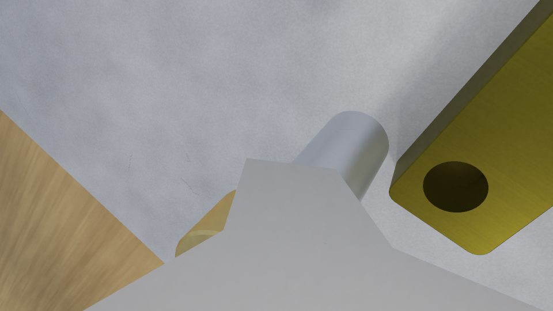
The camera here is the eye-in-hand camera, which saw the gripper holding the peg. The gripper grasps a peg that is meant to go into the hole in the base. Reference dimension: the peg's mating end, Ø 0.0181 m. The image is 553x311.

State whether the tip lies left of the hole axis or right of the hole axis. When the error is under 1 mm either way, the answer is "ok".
left
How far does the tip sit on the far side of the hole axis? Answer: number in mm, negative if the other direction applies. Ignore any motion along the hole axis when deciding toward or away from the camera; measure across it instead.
-18.4
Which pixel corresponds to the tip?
(355, 141)
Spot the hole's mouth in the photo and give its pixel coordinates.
(454, 187)
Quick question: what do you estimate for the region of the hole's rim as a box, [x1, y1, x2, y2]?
[422, 161, 488, 212]
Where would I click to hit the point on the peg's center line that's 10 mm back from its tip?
(342, 159)
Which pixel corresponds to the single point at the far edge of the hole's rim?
(447, 211)
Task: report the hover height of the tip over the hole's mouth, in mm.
18.4
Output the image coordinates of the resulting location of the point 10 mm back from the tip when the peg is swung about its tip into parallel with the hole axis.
(346, 158)
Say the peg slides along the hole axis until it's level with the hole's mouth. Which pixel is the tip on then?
(368, 116)
